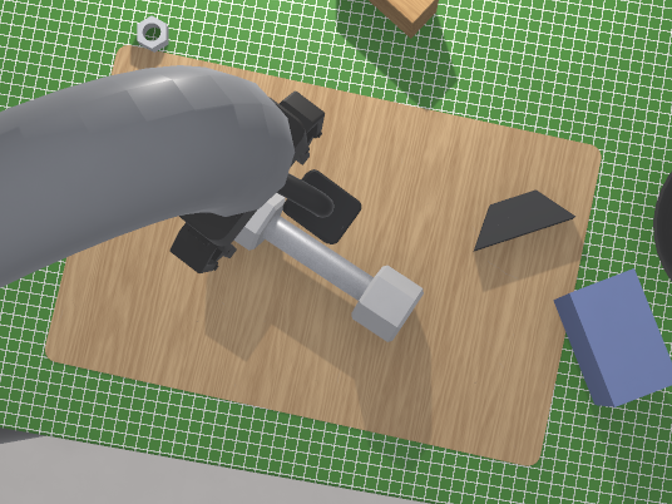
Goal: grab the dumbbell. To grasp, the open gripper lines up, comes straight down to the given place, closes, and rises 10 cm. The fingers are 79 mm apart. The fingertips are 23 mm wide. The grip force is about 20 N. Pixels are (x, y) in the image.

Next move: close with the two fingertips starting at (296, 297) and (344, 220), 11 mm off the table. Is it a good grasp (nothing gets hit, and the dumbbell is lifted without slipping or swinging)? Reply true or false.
true
